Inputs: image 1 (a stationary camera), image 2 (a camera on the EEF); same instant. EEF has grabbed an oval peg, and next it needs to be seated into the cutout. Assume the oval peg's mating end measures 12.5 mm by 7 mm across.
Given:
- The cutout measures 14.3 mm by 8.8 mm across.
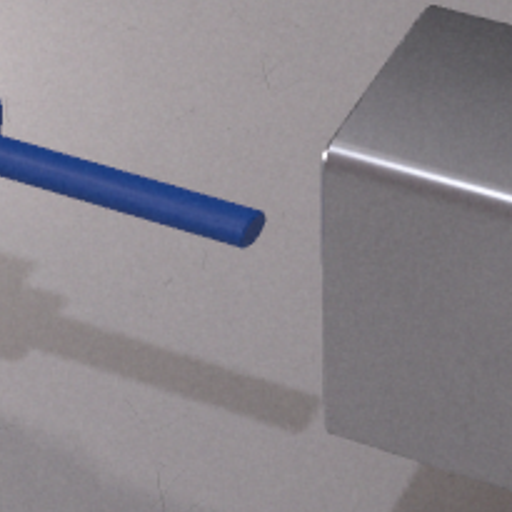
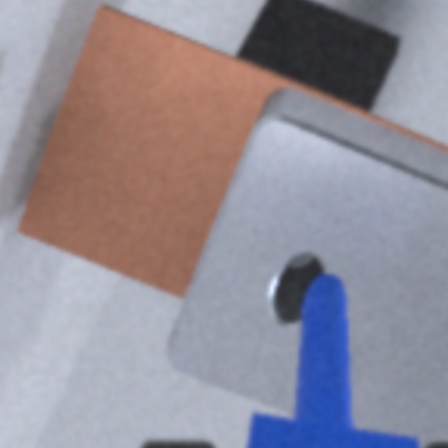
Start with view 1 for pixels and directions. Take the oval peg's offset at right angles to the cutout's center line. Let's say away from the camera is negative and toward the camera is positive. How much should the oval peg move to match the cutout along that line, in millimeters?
+4 mm

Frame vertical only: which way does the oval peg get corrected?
Toward the bottom

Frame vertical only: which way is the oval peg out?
Toward the top
